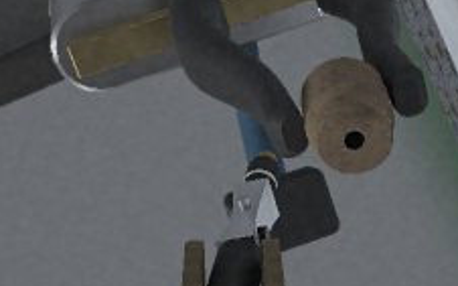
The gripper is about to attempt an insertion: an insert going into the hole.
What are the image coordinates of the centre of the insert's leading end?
[267, 157]

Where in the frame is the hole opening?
[354, 140]

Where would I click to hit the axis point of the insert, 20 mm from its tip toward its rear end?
[254, 206]

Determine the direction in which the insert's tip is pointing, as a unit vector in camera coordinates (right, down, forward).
[0.14, -0.47, 0.87]

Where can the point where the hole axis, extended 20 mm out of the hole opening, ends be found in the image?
[366, 186]

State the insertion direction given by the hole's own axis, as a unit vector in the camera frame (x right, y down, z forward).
[-0.02, -0.47, 0.88]

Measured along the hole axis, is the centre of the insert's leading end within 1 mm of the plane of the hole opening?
No

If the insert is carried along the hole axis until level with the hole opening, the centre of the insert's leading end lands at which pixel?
[266, 139]

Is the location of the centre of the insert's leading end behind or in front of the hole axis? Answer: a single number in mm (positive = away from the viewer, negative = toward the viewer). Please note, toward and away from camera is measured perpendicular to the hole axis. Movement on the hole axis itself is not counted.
-4

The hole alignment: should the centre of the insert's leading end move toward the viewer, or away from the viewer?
Away

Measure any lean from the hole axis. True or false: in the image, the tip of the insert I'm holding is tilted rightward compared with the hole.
True

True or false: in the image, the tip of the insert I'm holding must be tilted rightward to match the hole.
False
